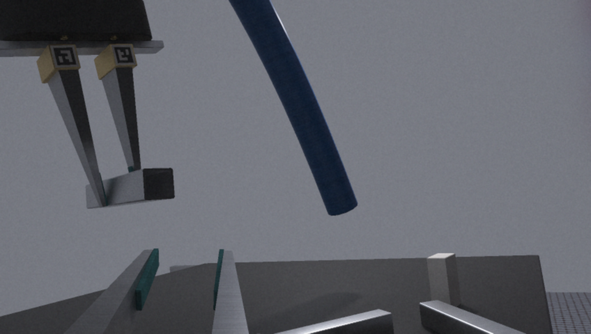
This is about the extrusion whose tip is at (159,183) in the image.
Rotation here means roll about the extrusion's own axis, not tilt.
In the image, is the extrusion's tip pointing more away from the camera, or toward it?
toward
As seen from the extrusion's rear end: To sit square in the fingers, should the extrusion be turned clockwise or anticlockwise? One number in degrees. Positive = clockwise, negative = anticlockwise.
10
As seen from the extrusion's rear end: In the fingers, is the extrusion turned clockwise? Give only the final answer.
no
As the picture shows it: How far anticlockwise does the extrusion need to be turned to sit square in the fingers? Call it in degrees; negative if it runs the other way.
10
